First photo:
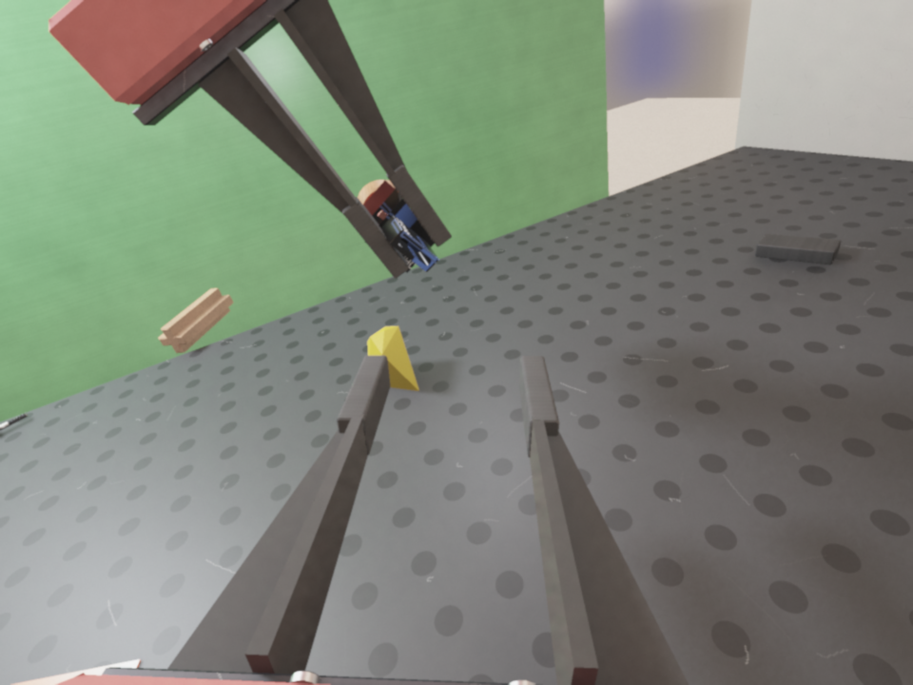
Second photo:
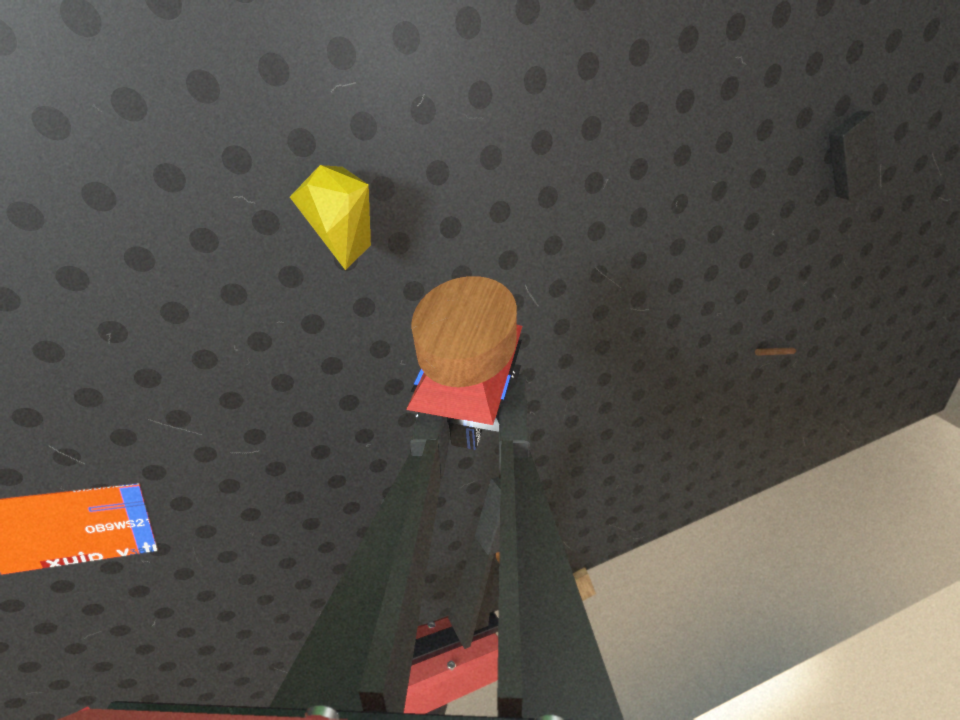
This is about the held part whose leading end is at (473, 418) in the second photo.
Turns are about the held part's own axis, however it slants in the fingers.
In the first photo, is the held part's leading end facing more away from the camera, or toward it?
toward

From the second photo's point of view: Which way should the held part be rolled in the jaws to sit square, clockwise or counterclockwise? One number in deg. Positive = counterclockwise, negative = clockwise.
12

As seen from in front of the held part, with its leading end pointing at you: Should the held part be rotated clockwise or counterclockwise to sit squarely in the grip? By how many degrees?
clockwise, 12 degrees
